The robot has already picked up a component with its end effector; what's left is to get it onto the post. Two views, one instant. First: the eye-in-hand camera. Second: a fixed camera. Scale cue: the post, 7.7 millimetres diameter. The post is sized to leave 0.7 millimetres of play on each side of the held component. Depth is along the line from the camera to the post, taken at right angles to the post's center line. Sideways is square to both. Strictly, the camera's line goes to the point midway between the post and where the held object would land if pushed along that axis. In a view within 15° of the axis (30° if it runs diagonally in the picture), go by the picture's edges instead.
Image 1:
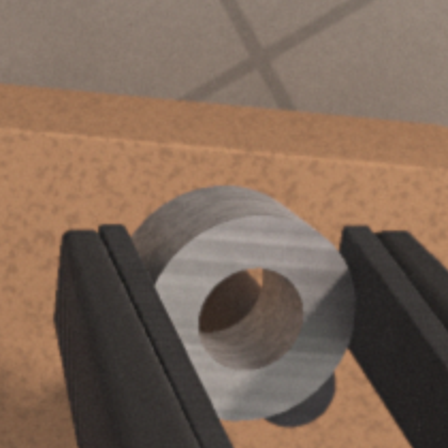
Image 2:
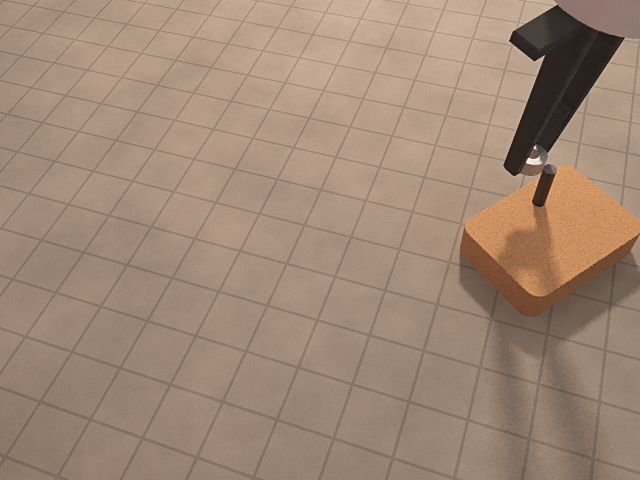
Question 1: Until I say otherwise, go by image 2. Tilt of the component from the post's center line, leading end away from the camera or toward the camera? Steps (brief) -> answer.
If it were straight, the component would be seen about 45° from end-on
It's seen about 49° from end-on
Its rear end leans 49 - 45 = 4° away from the camera, so its leading end points toward the camera
=> toward
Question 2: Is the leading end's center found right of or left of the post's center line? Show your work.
Leading end at (526, 165), post at (550, 169)
Gap along the axis ≈ 0.9 mm
Pushed straight on, it lands at (526, 166)
Its miss has a component of 23.2 px left
Scale that way ≈ 1.82 px/mm
Offset = 23.2 / 1.82 = 12.7 mm
=> left
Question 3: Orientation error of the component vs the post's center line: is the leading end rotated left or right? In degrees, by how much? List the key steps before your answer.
Leading end at (526, 165)
10 mm back along its center line: (531, 152)
If it were straight, that would be at (530, 152)
The difference has a component of 0.9 px right
At about 1.85 px/mm, that's 0.9 / 1.85 = 0.5 mm
Its rear end leans asin(0.5 / 10) = 3° that way, so its leading end points left
=> 3° left
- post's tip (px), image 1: (293, 387)
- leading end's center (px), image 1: (212, 284)
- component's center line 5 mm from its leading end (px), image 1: (233, 303)
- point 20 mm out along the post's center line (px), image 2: (558, 144)
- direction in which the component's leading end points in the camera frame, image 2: [-0.04, 0.63, 0.77]
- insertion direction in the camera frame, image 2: [0.04, 0.59, 0.80]
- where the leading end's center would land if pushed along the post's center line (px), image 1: (209, 280)
